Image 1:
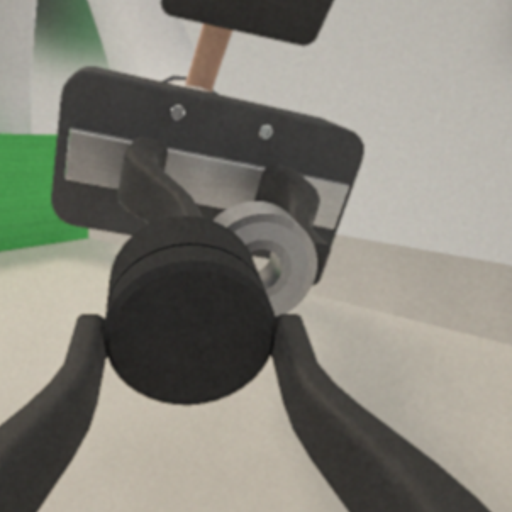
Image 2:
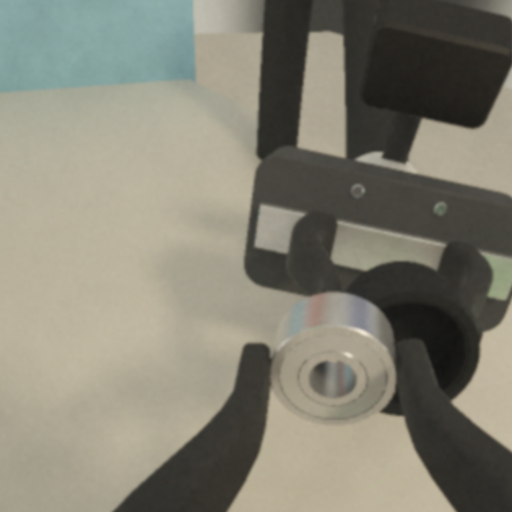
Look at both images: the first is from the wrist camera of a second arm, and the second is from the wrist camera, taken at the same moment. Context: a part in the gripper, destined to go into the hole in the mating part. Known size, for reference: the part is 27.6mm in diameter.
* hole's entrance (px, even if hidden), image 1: [183, 286]
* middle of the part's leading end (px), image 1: [260, 270]
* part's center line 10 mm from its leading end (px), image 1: [253, 257]
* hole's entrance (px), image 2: [408, 358]
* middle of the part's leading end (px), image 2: [334, 344]
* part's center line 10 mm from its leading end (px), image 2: [333, 369]
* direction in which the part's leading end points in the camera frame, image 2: [0.05, -0.60, 0.80]
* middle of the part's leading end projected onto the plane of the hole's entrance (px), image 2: [334, 337]
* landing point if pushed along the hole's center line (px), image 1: [263, 277]
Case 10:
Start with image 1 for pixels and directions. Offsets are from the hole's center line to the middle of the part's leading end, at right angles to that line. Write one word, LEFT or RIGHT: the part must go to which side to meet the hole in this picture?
LEFT
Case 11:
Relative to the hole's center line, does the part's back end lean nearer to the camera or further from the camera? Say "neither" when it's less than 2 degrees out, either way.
further
